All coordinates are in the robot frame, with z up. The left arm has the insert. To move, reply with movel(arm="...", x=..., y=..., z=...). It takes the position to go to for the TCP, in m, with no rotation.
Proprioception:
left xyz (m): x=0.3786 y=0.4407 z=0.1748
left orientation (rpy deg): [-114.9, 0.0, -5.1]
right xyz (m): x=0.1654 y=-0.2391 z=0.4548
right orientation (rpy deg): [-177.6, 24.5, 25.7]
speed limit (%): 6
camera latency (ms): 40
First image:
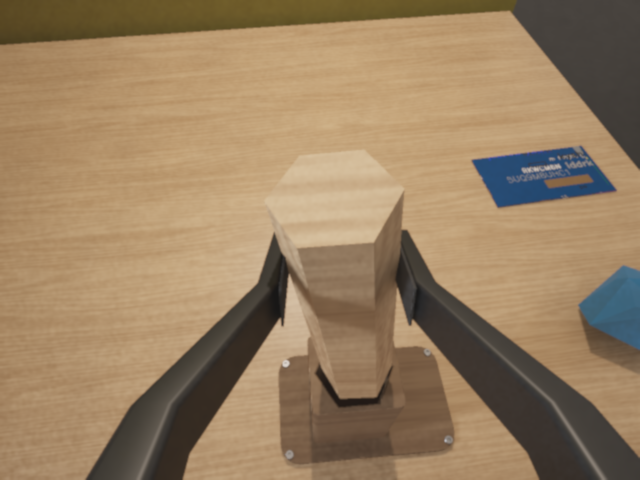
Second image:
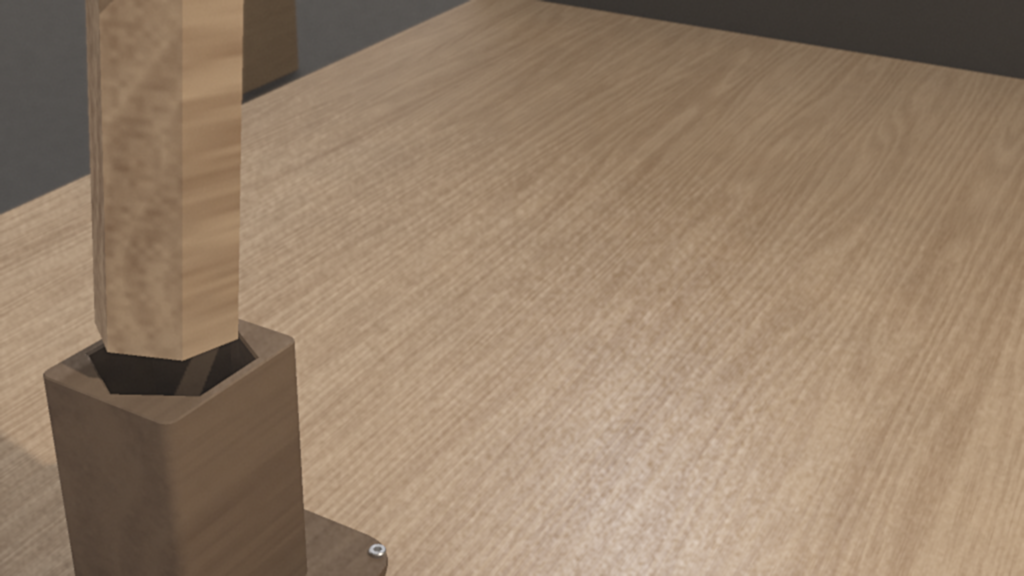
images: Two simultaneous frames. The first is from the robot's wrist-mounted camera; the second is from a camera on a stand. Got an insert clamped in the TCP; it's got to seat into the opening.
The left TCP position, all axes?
x=0.3786 y=0.4407 z=0.1748
